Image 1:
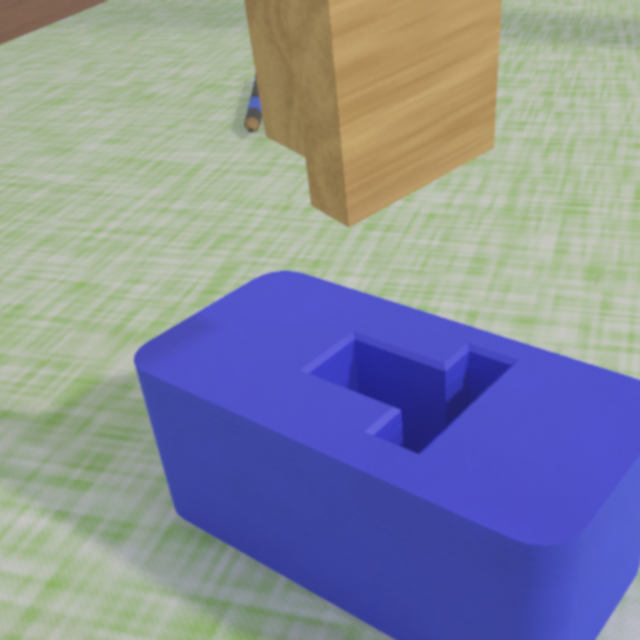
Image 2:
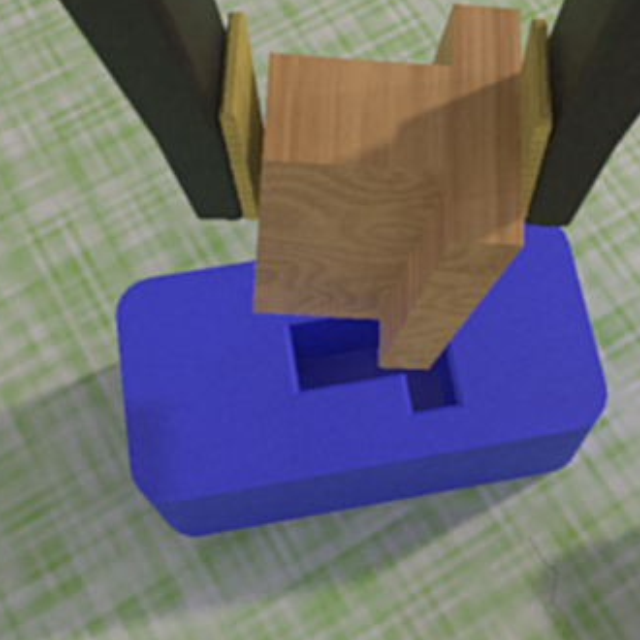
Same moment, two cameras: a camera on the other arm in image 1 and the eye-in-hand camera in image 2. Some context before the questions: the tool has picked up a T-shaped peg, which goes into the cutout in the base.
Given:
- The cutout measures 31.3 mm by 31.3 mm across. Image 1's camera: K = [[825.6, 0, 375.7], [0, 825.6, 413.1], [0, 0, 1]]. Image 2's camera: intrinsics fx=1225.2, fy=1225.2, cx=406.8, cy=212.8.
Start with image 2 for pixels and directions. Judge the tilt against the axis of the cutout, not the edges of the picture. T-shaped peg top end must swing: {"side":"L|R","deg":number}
{"side":"L","deg":6}
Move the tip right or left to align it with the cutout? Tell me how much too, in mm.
right, 4 mm
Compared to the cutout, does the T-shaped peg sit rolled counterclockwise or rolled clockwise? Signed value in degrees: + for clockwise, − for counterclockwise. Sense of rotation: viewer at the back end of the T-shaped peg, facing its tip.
11
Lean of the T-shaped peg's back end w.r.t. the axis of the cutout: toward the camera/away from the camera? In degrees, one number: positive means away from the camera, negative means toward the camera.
-6
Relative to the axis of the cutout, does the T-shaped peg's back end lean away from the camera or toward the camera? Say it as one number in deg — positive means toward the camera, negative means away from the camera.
6
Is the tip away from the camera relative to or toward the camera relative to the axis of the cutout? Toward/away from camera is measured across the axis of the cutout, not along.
toward
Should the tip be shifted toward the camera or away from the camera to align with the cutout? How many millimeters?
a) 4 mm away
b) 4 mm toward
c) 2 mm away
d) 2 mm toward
c
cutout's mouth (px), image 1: [396, 375]
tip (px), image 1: [357, 151]
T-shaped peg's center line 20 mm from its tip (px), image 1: [347, 20]
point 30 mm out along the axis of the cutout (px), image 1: [389, 225]
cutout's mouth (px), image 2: [368, 343]
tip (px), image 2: [342, 279]
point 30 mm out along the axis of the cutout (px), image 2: [367, 292]
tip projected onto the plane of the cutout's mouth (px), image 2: [347, 353]
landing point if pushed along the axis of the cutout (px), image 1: [372, 371]
